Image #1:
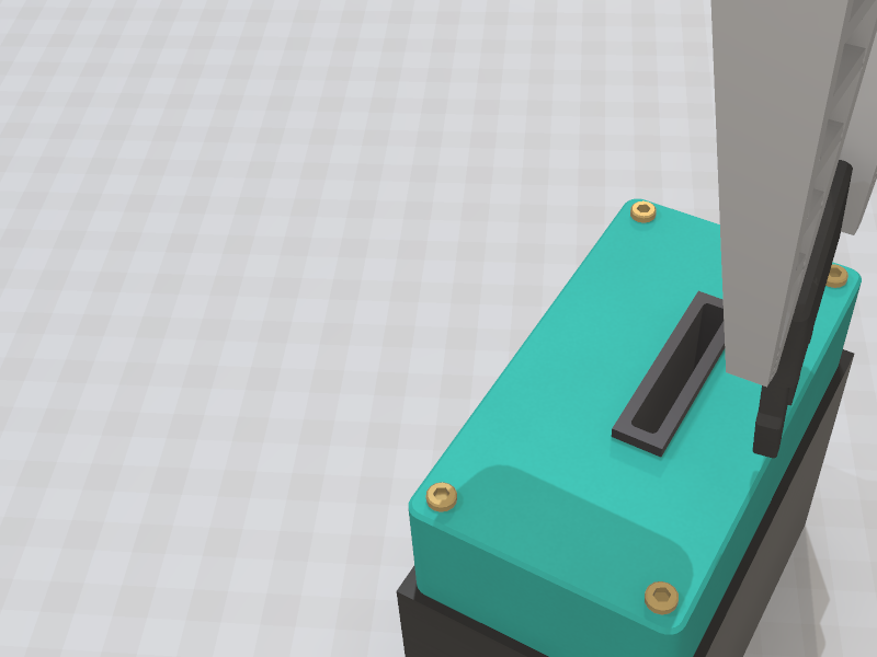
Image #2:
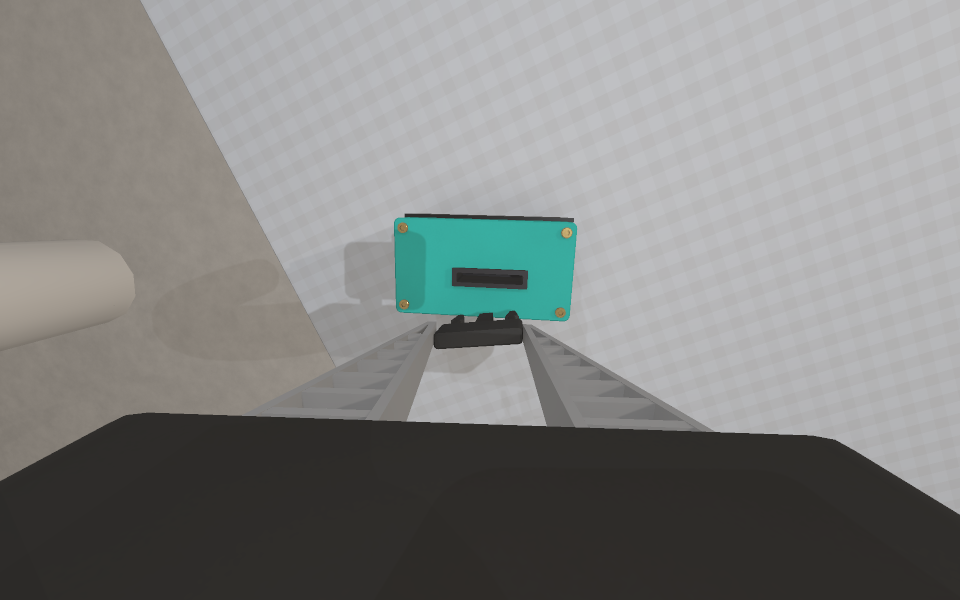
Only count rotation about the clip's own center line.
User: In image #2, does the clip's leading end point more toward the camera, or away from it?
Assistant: Away

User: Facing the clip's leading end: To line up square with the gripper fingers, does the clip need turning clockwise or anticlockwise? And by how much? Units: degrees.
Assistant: 8° anticlockwise
